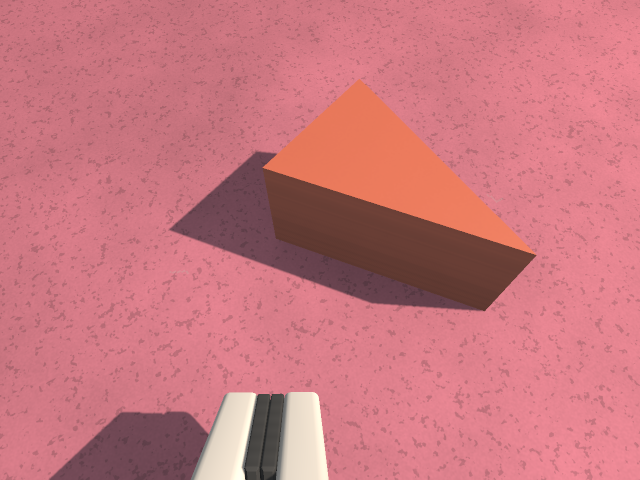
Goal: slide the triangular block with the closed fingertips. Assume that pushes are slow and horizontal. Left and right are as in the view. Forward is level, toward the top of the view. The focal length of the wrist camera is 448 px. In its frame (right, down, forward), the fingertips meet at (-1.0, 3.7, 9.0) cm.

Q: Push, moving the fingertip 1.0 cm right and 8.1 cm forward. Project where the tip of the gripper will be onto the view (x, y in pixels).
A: (319, 120)

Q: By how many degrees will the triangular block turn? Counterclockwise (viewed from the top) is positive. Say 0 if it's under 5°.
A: -50

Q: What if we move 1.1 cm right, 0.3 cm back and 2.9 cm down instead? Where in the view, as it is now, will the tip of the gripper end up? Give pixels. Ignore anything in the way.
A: (324, 449)

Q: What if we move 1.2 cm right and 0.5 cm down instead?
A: (333, 424)

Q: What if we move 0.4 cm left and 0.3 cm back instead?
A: (250, 435)

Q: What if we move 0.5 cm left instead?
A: (246, 421)
